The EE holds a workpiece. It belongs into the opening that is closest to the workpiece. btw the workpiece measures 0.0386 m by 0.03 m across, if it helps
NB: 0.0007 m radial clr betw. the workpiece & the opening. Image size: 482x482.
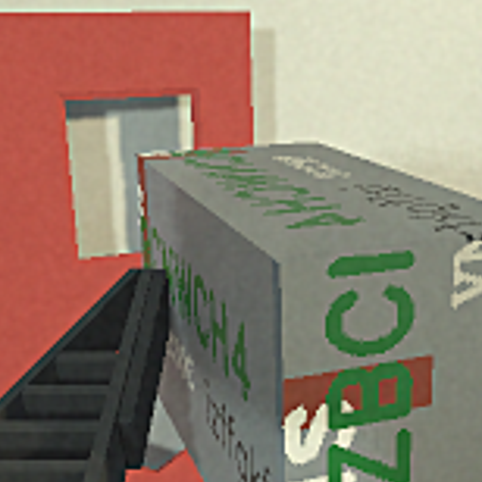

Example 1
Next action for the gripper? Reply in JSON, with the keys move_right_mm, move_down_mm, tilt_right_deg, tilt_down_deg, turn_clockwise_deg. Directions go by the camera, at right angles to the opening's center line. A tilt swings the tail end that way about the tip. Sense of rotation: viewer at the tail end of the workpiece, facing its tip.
{"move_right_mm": -0.2, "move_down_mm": 0.0, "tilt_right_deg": 0, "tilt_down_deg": 0, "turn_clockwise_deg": 0}
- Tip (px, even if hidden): [232, 262]
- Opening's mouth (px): [135, 177]
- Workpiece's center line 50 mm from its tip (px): [354, 369]
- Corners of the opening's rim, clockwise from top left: [64, 101], [192, 95], [199, 247], [79, 260]
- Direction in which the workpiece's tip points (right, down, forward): [-0.37, -0.26, 0.89]
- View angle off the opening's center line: 14°
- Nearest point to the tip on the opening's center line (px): [230, 262]
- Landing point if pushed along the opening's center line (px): [136, 177]
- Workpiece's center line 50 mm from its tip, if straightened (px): [354, 369]
